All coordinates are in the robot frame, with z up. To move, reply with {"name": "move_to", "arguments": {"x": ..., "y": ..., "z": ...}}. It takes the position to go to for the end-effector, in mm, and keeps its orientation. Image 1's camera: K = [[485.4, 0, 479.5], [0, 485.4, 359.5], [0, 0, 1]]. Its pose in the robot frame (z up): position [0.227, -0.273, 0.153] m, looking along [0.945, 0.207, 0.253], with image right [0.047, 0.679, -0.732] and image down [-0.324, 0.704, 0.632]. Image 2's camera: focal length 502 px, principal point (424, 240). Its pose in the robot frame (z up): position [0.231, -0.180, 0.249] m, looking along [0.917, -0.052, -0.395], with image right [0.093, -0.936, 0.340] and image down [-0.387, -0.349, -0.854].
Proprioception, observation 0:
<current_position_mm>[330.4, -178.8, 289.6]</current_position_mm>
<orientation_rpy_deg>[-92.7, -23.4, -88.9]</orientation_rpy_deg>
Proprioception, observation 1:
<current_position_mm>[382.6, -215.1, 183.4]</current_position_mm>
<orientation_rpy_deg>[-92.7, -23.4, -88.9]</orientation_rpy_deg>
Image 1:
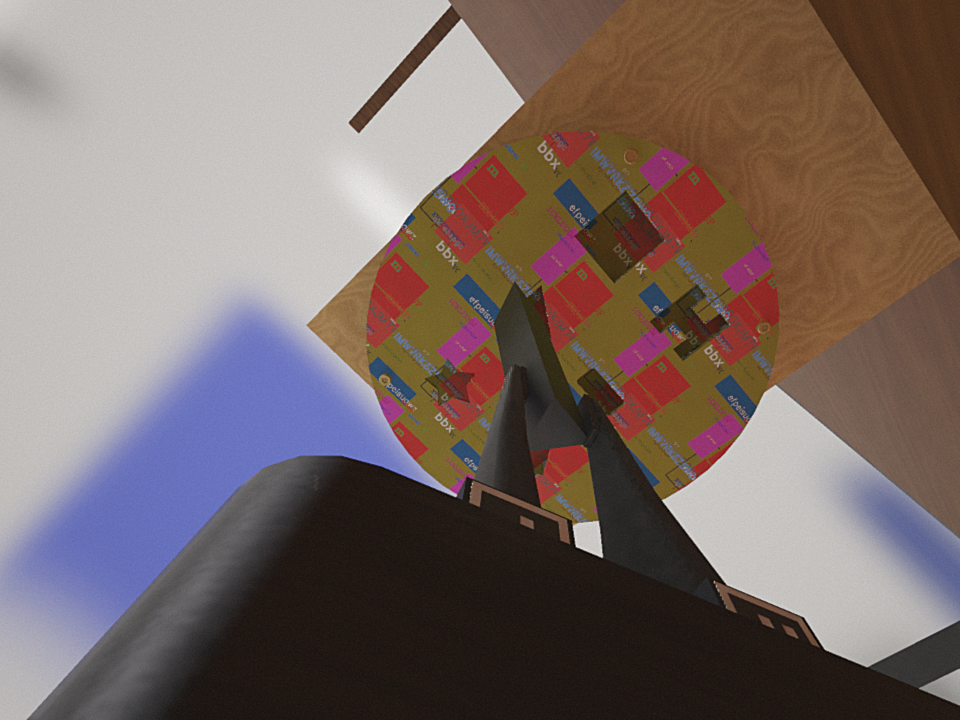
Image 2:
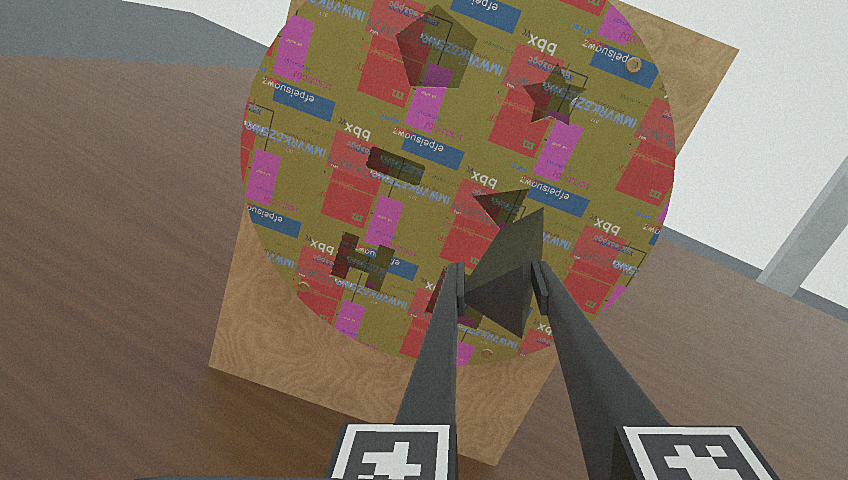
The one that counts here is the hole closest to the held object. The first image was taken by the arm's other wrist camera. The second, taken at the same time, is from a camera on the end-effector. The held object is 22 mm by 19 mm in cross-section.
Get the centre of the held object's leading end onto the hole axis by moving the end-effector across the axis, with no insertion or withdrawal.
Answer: {"name": "move_to", "arguments": {"x": 382.6, "y": -204.0, "z": 183.4}}
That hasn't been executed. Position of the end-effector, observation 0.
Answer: [330.4, -178.8, 289.6]
